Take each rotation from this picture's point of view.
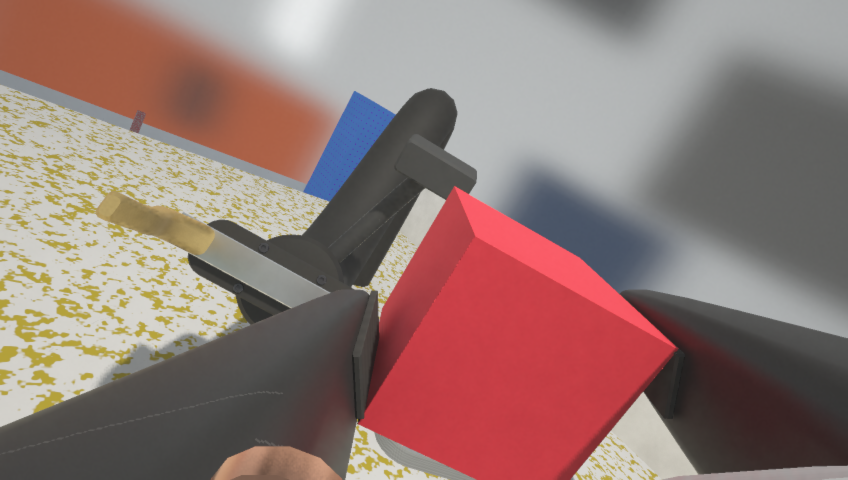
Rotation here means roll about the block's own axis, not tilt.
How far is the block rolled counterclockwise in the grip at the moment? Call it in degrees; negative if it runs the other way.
-30
